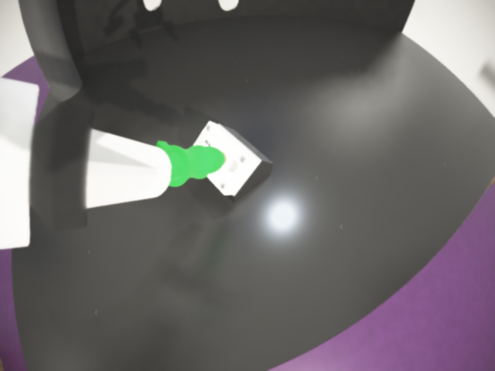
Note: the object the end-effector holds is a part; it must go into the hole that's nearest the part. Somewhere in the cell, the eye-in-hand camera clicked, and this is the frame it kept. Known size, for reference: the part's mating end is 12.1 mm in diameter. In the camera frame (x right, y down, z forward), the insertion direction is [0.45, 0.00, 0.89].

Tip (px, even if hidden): (220, 158)
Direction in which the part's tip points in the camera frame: [0.29, -0.18, 0.94]
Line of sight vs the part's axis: 24°
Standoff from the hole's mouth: 27 mm
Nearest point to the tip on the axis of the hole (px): (214, 163)
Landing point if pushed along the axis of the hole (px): (236, 161)
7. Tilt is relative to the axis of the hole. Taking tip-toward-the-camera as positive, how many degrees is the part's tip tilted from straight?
-11 degrees
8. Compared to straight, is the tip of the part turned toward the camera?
No
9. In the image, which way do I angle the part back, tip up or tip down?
Tip down
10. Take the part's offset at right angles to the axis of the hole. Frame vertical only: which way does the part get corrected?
Toward the bottom
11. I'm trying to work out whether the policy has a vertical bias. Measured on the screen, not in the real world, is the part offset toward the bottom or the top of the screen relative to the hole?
Top
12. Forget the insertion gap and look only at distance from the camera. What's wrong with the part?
Too close to the camera.
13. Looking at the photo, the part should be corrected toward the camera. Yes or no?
No
